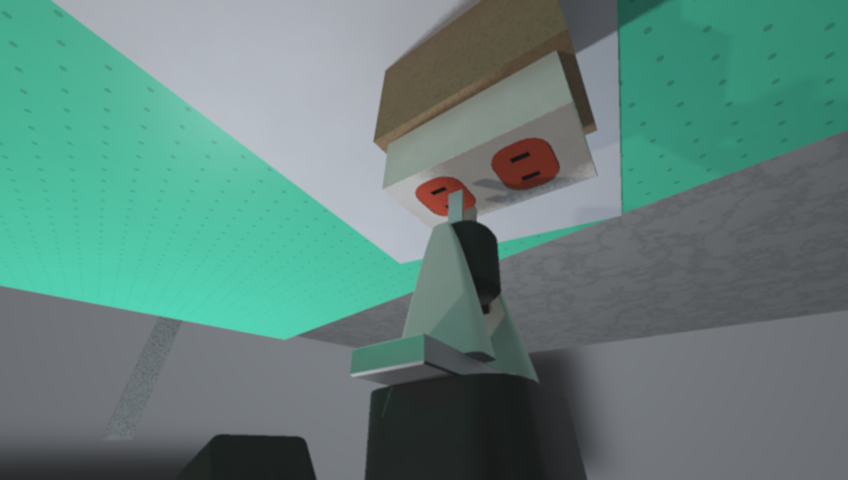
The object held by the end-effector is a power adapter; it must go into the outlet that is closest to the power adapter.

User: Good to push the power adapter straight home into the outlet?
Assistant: Not yet. Twist the power adapter 2.3 deg counterclockwise, as seen from its rear end. Move the power adapter 7.7 mm left and 9.2 mm to the far side. Then guide it straight in.
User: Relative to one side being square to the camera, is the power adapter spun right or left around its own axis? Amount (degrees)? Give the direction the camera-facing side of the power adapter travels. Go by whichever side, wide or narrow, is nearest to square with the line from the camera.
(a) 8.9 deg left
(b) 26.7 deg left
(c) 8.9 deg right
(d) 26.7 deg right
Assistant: b
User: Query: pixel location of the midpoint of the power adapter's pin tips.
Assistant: (463, 200)
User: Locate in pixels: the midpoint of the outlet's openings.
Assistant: (446, 198)
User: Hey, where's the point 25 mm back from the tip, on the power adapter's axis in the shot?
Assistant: (463, 250)
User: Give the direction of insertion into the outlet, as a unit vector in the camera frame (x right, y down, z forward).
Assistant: [0.04, -0.86, 0.51]
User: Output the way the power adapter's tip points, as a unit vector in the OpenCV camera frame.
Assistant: [0.06, -0.85, 0.53]
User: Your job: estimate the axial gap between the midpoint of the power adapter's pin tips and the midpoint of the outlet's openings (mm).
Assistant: 8.8 mm
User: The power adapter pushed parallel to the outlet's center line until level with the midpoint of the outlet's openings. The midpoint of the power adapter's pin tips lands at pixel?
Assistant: (462, 185)
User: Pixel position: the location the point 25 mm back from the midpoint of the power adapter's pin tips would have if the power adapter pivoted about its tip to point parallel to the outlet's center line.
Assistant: (464, 251)
